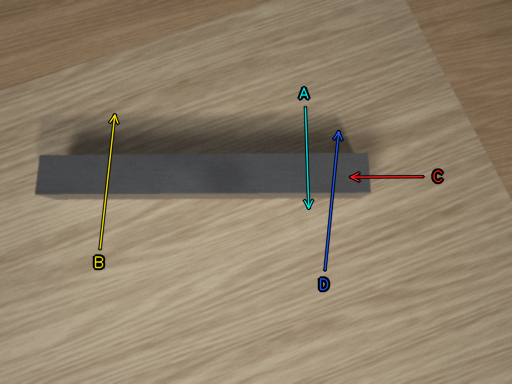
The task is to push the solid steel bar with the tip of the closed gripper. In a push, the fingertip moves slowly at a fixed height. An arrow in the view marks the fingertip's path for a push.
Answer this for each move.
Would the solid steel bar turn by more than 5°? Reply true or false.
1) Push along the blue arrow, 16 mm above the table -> true
